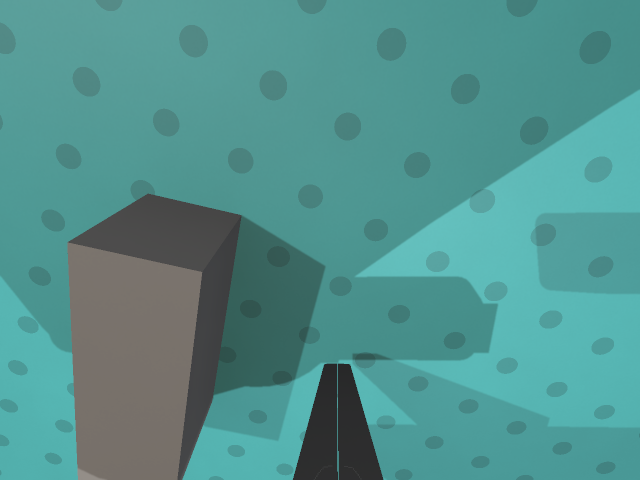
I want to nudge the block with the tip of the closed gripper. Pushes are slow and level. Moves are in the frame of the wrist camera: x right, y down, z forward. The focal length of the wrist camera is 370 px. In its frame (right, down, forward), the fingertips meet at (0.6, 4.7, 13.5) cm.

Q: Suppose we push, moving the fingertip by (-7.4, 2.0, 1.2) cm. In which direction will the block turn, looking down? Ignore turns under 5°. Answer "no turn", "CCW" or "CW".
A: CW
